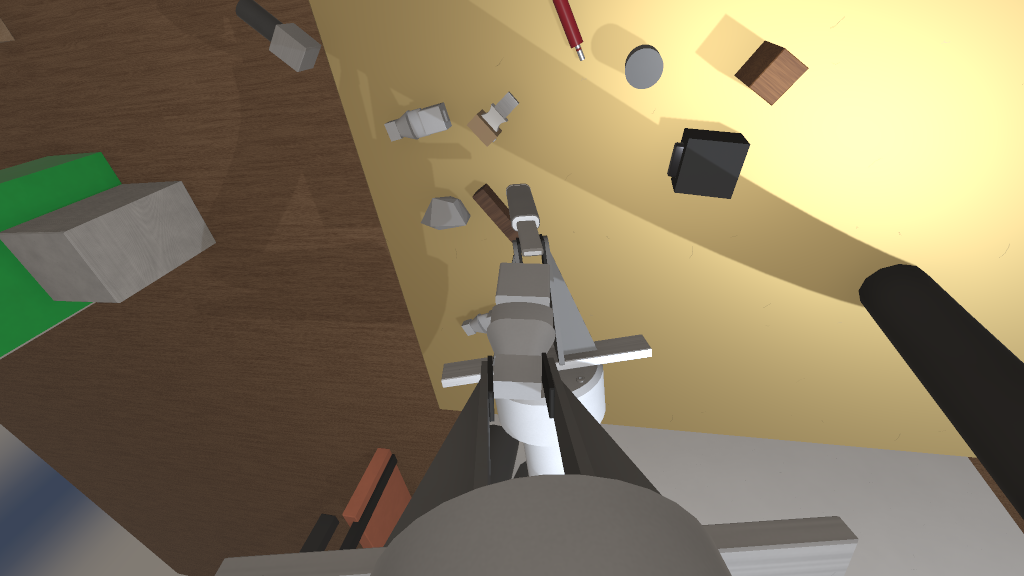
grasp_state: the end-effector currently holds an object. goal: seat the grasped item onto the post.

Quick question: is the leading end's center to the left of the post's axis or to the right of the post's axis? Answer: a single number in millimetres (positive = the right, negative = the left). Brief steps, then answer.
Leading end at (524, 276), post at (532, 253)
Gap along the axis ≈ 22.6 mm
Pushed straight on, it lands at (520, 253)
Its miss has a component of 12.0 px to the left
Scale that way ≈ 2.02 px/mm
Offset = 12.0 / 2.02 = 5.9 mm
Answer: -5.9
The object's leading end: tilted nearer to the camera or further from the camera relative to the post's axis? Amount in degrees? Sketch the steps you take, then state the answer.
If it were straight, the object would be seen about 30° from end-on
It's seen about 41° from end-on
Its back end leans 41 - 30 = 11° further from the camera, so its leading end points nearer to the camera
Answer: 11° nearer
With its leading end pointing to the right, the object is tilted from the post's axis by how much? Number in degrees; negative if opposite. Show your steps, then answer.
Leading end at (524, 276)
50 mm back along its center line: (518, 366)
If it were straight, that would be at (537, 346)
The difference has a component of 23.3 px to the left
At about 2.78 px/mm, that's 23.3 / 2.78 = 8.4 mm
Its back end leans asin(8.4 / 50) = 10° that way, so its leading end points to the right
Answer: +10
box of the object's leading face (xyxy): [499, 262, 550, 289]
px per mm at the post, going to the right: 2.0
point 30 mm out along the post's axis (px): (540, 283)
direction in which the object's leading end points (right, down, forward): [0.07, -0.68, 0.73]
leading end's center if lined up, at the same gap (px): (538, 275)
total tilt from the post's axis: 14°
